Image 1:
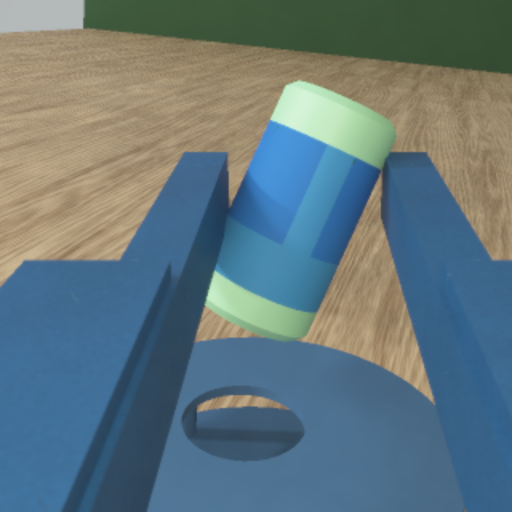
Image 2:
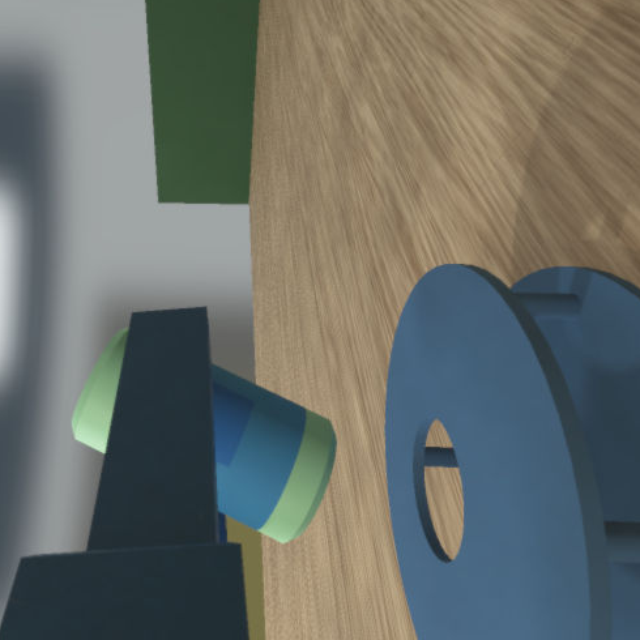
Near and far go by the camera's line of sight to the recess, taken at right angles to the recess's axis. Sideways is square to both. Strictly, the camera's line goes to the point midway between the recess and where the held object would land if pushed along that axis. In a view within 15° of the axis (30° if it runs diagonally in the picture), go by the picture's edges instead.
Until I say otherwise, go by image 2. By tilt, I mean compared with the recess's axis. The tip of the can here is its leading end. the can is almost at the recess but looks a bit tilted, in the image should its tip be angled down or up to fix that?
its tip should be angled up.

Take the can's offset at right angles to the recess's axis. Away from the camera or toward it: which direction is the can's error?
Away from the camera.
